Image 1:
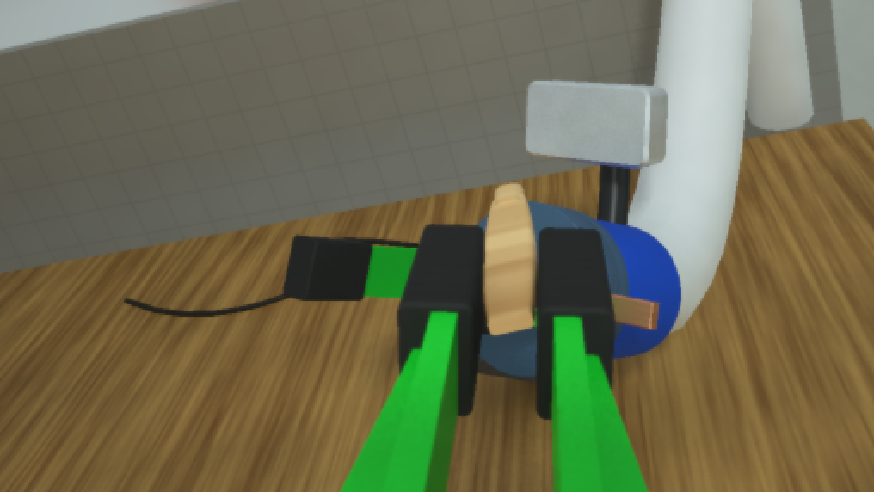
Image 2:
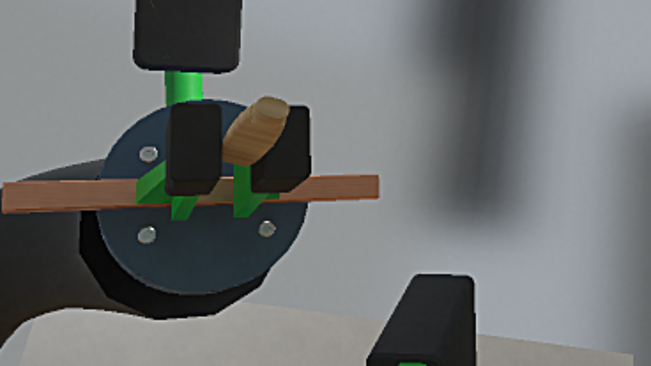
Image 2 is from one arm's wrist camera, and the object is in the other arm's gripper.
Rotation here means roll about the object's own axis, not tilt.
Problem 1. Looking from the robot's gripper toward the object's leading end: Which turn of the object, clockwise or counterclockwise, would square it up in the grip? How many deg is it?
clockwise, 15°
